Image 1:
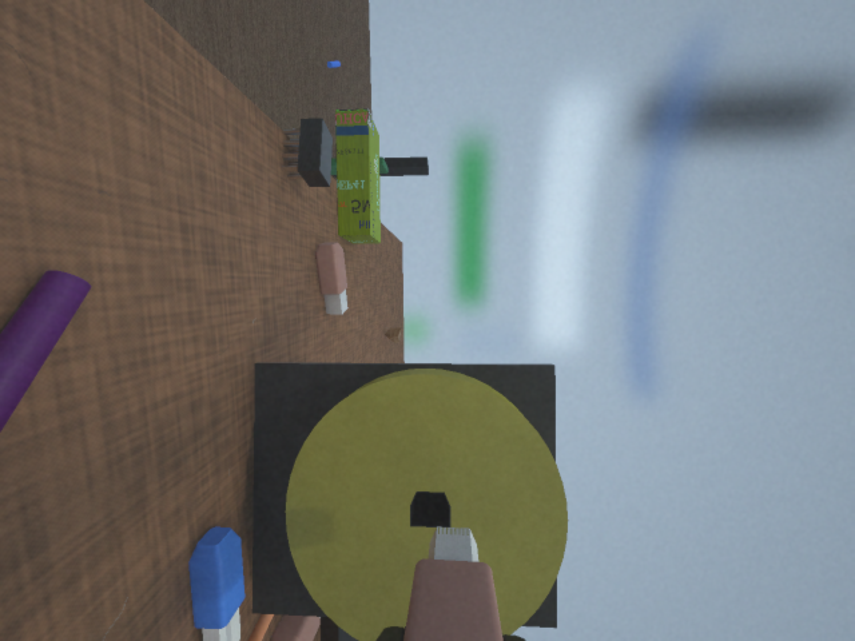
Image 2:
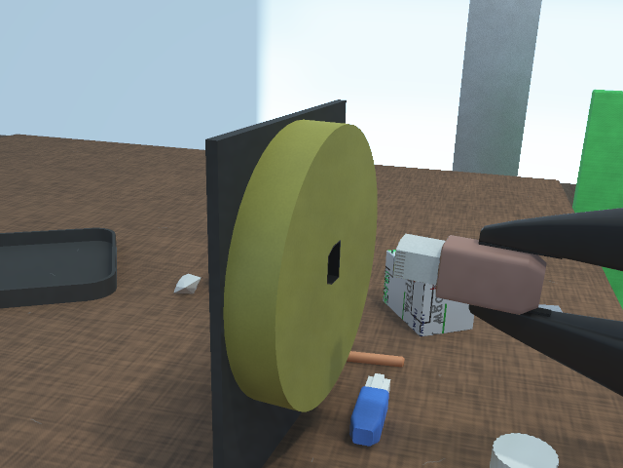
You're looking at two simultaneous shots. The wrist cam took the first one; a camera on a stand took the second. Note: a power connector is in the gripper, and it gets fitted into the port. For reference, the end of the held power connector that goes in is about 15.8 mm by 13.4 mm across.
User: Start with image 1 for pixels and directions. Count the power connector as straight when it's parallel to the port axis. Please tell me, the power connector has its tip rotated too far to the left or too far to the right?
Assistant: Too far to the right.
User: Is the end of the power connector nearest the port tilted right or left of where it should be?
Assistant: right
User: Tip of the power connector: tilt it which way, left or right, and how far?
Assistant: 2° to the left
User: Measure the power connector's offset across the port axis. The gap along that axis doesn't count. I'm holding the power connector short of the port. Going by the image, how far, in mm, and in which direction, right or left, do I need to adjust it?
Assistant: 8.9 mm, left
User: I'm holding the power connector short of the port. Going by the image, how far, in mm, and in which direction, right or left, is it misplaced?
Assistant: 8.9 mm, right
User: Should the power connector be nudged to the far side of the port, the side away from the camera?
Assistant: Yes
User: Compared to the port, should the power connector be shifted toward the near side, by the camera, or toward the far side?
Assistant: Toward the far side, 3.3 mm.
